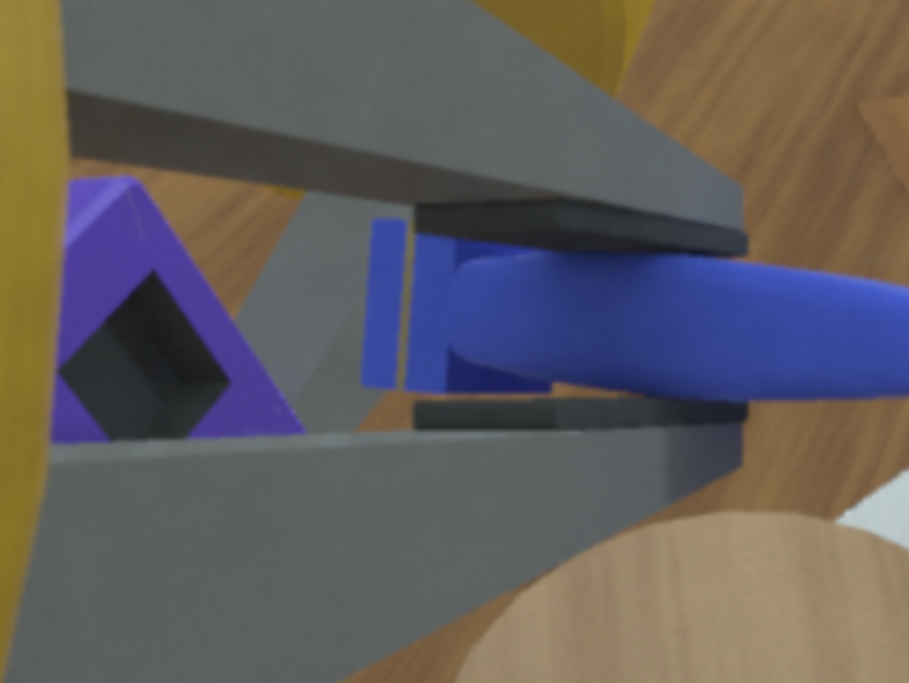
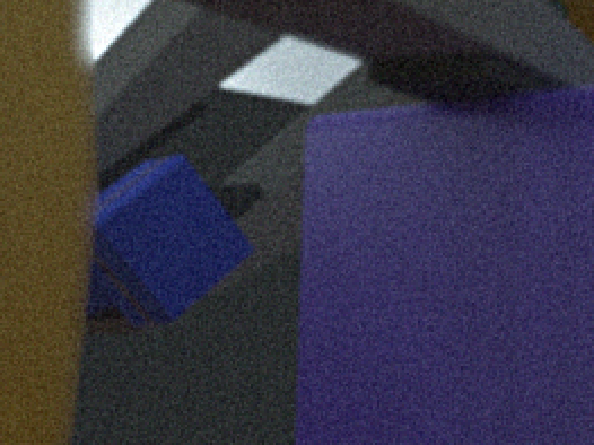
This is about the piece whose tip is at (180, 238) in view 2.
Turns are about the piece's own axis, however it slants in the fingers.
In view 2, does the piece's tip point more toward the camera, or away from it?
toward
